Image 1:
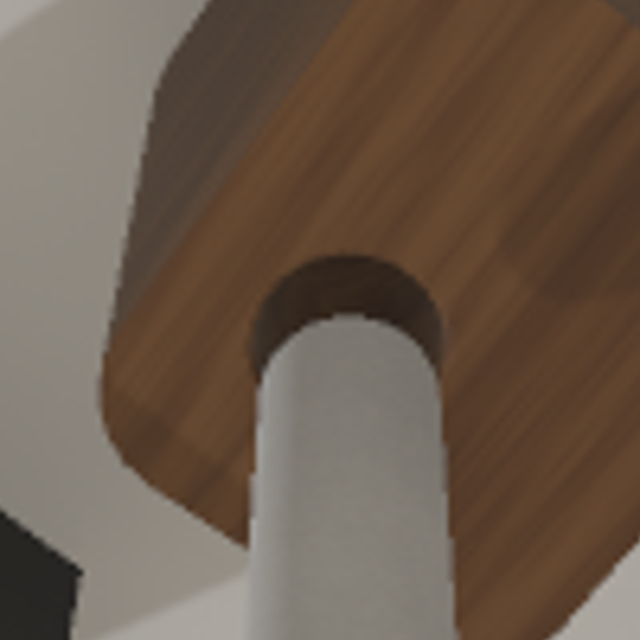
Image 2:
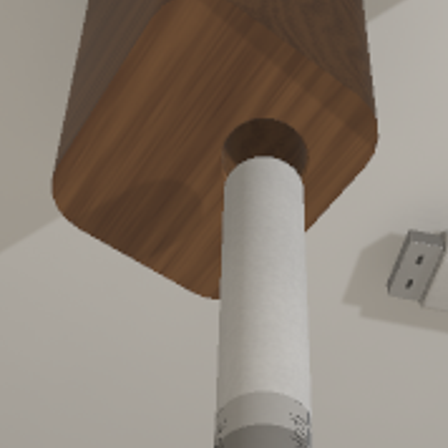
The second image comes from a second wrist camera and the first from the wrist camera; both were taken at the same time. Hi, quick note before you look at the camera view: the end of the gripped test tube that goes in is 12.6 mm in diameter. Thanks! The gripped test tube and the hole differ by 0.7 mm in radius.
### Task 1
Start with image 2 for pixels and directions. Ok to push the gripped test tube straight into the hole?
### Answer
Yes. It's lined up and straight, so guide it straight in.
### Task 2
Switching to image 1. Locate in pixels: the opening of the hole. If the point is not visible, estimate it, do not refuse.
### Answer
[349, 349]
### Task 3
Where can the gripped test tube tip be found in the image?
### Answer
[349, 397]
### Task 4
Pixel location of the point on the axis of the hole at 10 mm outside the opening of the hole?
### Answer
[349, 405]
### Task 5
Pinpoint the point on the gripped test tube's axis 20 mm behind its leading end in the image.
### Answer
[349, 523]
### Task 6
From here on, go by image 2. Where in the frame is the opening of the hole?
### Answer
[263, 159]
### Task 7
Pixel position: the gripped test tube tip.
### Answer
[263, 188]
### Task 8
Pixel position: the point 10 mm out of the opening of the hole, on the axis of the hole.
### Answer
[263, 196]
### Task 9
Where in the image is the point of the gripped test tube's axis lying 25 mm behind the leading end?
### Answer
[263, 291]
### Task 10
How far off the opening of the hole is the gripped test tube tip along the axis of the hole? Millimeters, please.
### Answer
8.2 mm
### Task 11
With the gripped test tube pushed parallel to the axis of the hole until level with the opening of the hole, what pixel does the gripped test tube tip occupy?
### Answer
[263, 159]
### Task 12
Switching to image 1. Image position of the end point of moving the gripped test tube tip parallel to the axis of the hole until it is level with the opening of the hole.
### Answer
[349, 351]
